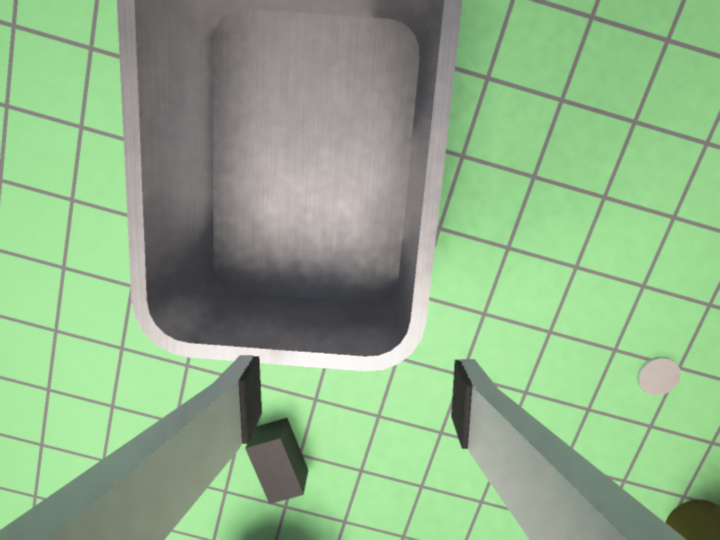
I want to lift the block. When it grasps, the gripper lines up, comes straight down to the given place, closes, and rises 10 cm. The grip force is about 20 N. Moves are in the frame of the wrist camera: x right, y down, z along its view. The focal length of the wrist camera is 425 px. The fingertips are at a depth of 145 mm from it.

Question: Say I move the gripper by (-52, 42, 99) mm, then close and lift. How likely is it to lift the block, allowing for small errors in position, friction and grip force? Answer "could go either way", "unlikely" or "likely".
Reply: unlikely

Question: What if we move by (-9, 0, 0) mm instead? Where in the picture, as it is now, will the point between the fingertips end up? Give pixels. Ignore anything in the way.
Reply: (329, 386)

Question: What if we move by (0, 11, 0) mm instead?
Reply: (356, 417)

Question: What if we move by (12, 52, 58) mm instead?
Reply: (383, 462)

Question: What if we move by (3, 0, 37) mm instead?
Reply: (363, 362)
